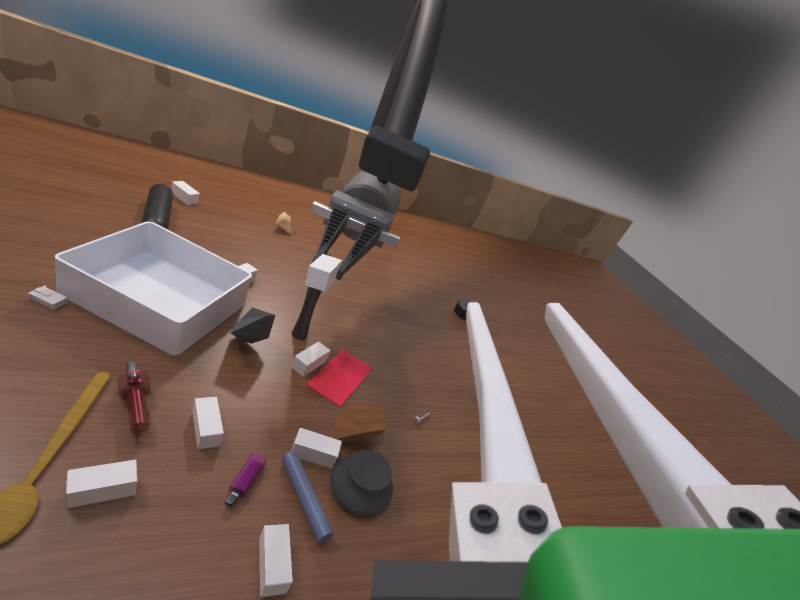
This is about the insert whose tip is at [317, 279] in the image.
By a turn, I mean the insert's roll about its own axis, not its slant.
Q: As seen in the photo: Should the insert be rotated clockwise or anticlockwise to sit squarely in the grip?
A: Clockwise
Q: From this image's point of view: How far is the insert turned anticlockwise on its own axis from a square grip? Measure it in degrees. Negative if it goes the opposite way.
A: +5.5
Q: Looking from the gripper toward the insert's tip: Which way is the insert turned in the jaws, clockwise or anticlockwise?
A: Clockwise
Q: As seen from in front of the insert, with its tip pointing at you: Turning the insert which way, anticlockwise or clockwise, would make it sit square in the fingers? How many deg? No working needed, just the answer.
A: 5.5° clockwise
